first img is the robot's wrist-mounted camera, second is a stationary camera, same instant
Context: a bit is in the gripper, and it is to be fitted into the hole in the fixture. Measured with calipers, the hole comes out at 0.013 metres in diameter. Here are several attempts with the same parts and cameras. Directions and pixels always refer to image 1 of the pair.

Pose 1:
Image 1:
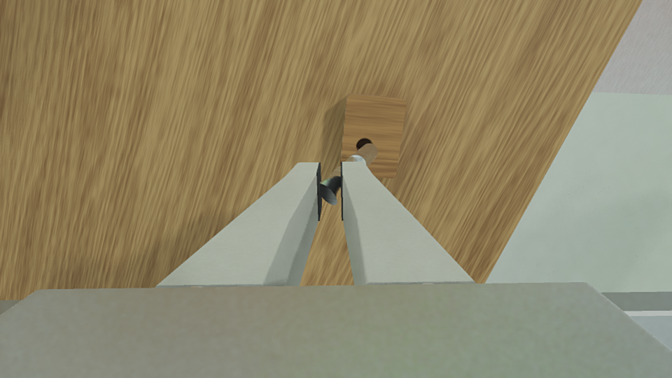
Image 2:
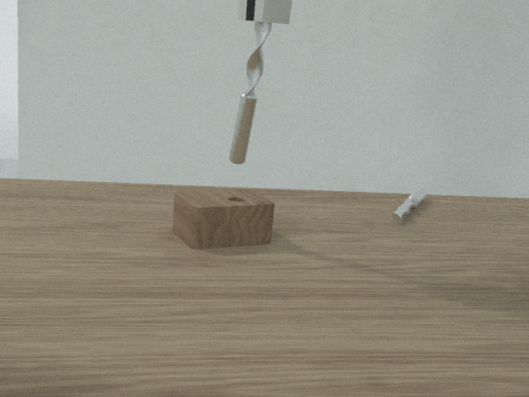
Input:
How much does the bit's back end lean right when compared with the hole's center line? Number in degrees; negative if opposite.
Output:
-14

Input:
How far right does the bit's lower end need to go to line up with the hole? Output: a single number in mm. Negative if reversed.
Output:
-2

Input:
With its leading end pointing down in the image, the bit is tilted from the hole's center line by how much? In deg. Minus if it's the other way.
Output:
1

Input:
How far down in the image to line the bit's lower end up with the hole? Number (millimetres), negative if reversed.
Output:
1
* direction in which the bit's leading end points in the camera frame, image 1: [0.25, -0.26, 0.93]

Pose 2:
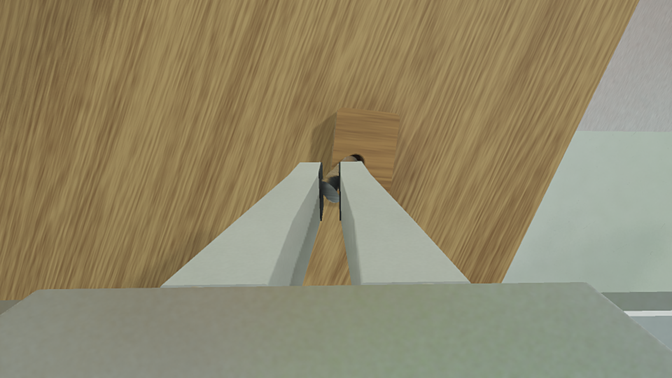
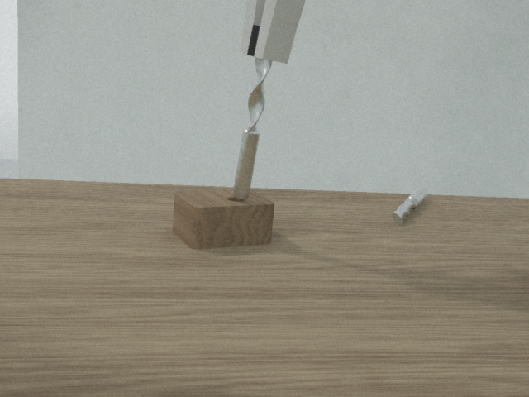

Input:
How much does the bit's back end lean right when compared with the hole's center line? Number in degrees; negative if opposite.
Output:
-9

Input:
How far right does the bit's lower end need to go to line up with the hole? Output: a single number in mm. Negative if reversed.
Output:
4

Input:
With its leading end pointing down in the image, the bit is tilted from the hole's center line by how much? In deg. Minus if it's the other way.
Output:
0

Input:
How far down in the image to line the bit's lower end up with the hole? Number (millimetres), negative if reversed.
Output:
0
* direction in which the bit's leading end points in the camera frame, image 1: [0.12, -0.17, 0.98]

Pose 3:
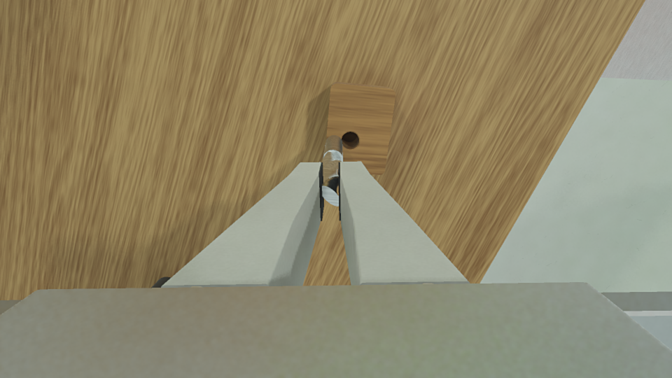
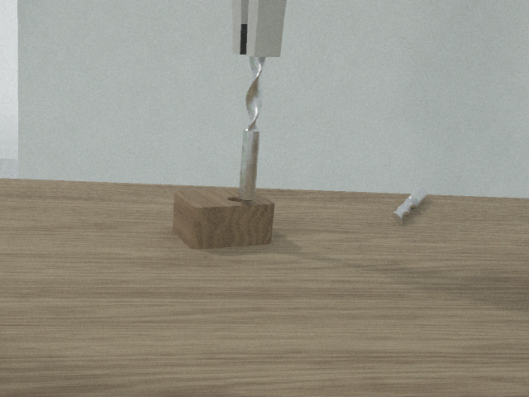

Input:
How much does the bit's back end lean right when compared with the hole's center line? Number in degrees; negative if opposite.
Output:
0

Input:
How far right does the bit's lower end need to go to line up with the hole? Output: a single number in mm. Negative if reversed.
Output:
12

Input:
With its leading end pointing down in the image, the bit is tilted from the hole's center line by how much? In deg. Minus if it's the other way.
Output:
0

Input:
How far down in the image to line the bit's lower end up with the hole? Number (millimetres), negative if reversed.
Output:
-1
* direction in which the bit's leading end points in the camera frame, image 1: [0.01, -0.32, 0.95]
